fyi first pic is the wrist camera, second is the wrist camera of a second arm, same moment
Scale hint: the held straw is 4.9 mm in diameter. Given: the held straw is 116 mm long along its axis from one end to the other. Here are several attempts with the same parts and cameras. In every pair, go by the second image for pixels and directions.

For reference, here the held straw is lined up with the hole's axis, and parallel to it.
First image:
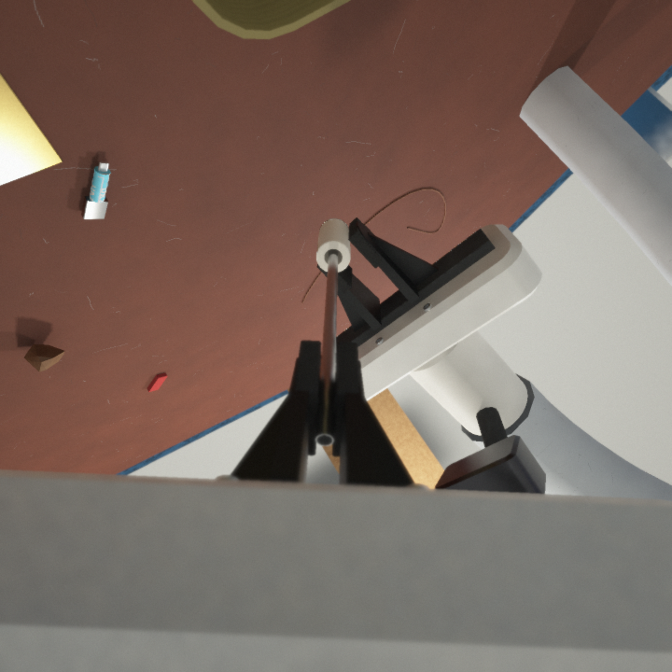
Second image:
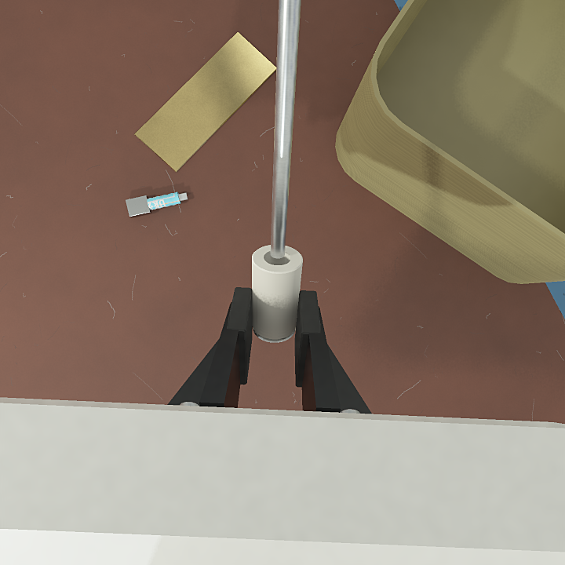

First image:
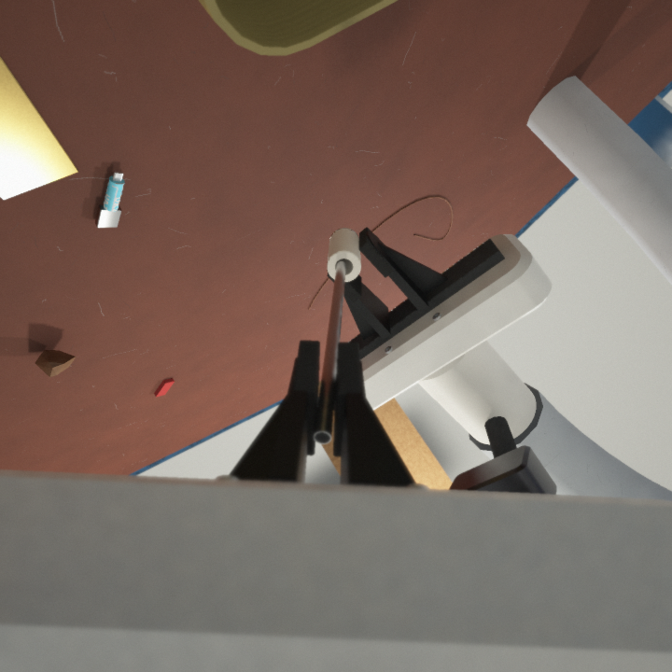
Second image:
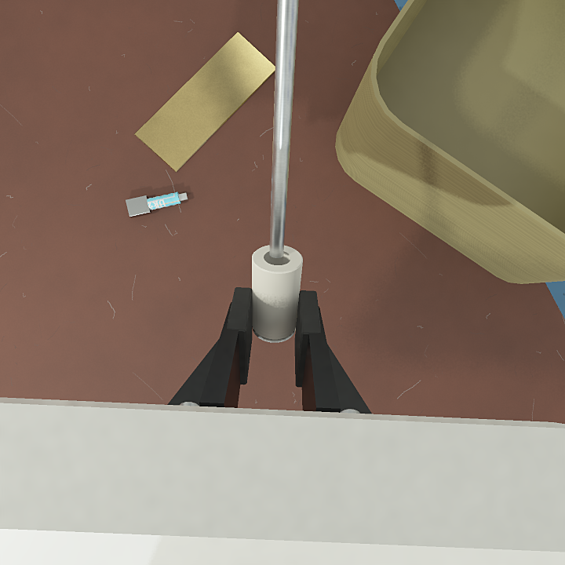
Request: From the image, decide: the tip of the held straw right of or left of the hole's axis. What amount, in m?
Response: 0.000 m
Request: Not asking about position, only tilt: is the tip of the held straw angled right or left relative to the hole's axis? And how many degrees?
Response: 0 degrees
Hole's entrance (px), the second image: [277, 257]
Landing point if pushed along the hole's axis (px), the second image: [276, 255]
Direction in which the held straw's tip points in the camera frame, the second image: [-0.04, 0.81, 0.58]

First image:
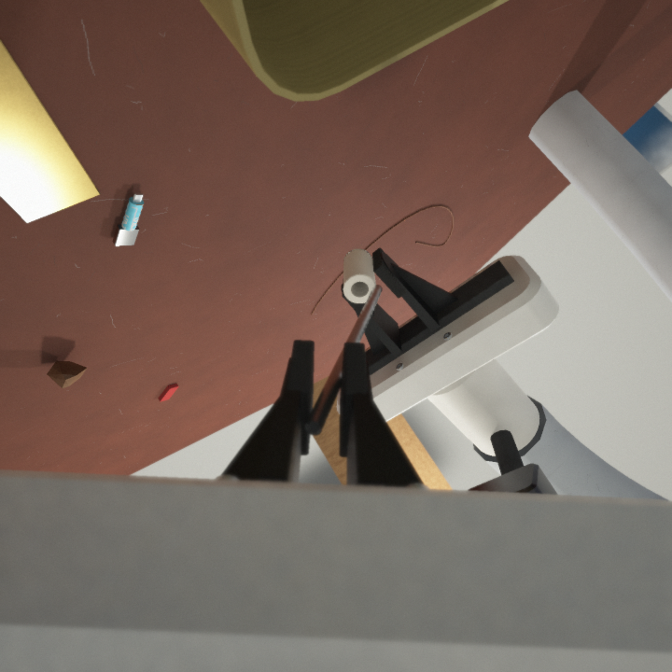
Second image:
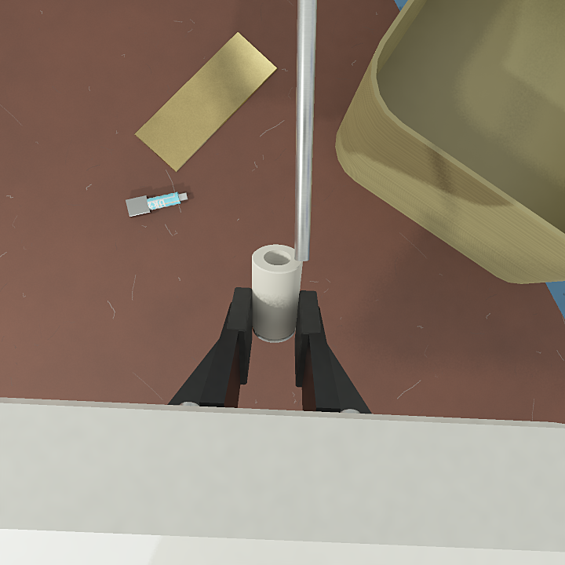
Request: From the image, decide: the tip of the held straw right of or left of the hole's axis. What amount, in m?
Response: Right, 0.008 m
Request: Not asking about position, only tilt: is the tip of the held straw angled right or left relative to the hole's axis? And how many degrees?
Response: Right, 4 degrees
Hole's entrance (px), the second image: [277, 257]
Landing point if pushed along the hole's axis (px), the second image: [301, 266]
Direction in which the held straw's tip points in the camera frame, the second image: [0.01, 0.92, 0.38]

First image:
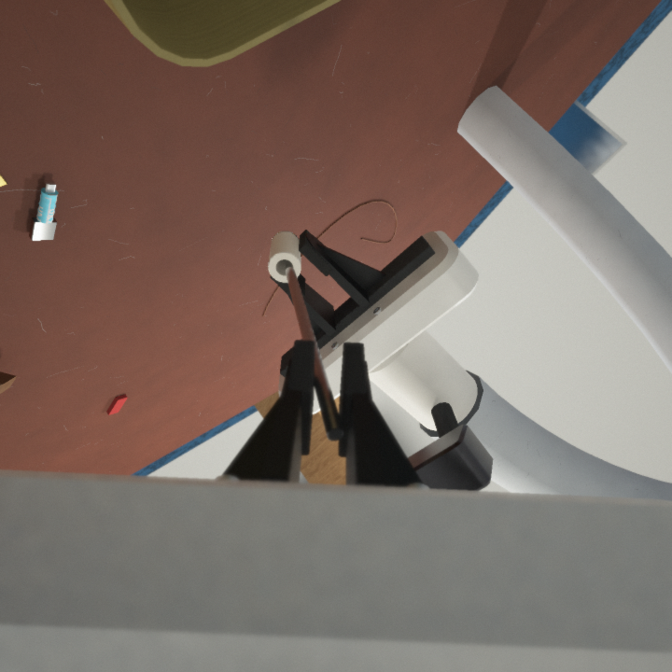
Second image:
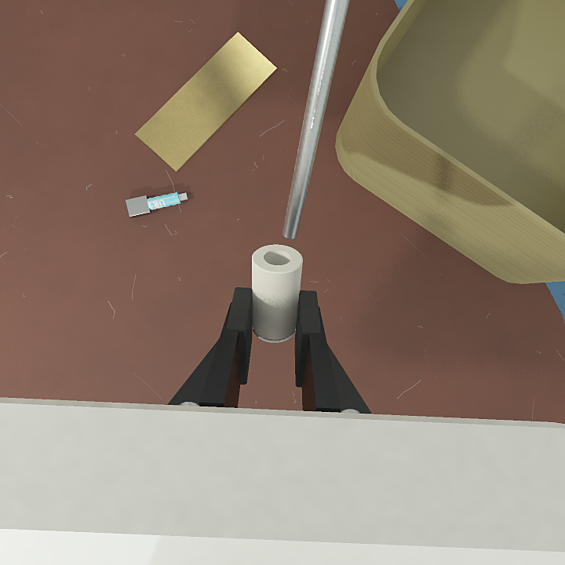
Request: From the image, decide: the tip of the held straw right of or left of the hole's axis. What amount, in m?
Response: Right, 0.004 m
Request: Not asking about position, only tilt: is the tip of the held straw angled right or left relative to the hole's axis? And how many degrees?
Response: Left, 6 degrees
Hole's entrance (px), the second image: [277, 257]
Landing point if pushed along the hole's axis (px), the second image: [288, 259]
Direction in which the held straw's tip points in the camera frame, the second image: [-0.15, 0.74, 0.65]

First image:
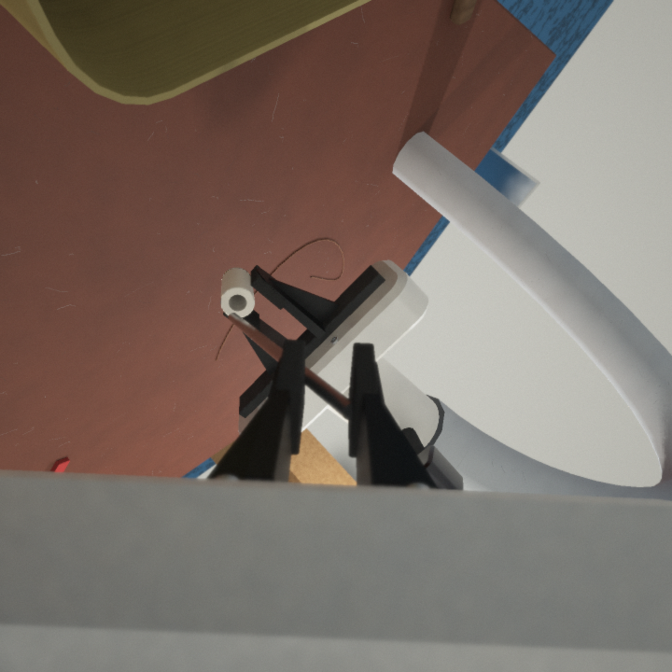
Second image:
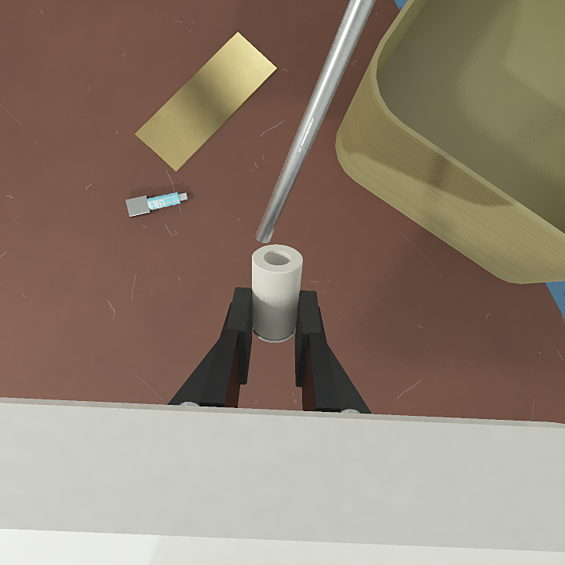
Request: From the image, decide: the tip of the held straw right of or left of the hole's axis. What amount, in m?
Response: Left, 0.005 m
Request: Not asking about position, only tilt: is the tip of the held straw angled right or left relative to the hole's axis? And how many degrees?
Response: Left, 18 degrees
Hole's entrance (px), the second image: [277, 257]
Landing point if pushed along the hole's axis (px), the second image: [262, 258]
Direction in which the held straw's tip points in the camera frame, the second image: [-0.35, 0.68, 0.64]
